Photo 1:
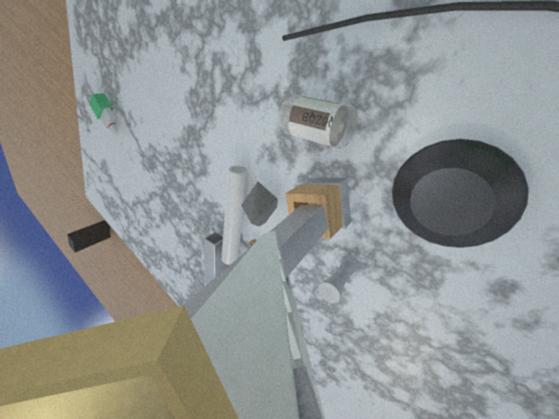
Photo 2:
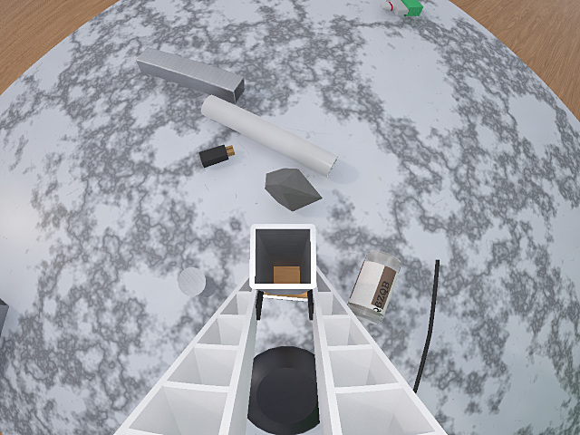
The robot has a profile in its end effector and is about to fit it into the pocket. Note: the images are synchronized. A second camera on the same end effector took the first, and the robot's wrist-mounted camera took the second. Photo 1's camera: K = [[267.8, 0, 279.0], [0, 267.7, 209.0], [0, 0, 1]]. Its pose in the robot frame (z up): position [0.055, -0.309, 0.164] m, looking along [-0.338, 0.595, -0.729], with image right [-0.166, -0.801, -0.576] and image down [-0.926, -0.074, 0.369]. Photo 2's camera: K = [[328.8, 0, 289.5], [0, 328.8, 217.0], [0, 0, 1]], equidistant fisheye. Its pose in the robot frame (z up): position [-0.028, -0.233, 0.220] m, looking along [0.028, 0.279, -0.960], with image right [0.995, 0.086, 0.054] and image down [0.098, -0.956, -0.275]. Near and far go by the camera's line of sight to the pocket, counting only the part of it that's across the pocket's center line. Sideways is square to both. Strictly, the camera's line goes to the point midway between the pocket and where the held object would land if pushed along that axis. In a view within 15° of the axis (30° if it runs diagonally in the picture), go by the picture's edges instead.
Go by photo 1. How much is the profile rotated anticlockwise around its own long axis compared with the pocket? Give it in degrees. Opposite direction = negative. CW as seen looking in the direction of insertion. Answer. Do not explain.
5
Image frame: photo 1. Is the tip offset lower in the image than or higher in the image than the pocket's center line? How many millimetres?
lower, 4.0 mm
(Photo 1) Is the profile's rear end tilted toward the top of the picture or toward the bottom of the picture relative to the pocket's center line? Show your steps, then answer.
Tip at (313, 217)
30 mm back along its center line: (293, 237)
If it were straight, that would be at (291, 235)
The difference has a component of 2.9 px toward the bottom of the picture
At about 1.54 px/mm, that's 2.9 / 1.54 = 1.9 mm
Its rear end leans asin(1.9 / 30) = 4° that way, so its tip points toward the top of the picture
Answer: down
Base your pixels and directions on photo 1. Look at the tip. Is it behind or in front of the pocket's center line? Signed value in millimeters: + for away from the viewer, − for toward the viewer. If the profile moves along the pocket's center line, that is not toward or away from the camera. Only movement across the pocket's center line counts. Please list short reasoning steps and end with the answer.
Tip at (313, 217), pocket at (307, 215)
Gap along the axis ≈ 1.9 mm
Pushed straight in, it lands at (315, 216)
Its miss has a component of 5.8 px toward the viewer
Scale that way ≈ 1.05 px/mm
Offset = 5.8 / 1.05 = 5.5 mm
Answer: -5.5
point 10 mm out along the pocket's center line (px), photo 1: (300, 221)
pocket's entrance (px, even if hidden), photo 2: (287, 269)
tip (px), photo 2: (286, 279)
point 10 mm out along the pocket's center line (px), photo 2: (287, 267)
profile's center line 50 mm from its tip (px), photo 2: (285, 272)
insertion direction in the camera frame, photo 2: [-0.05, 0.28, 0.96]
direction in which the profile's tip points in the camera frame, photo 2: [0.00, 0.25, 0.97]
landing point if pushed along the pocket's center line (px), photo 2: (286, 279)
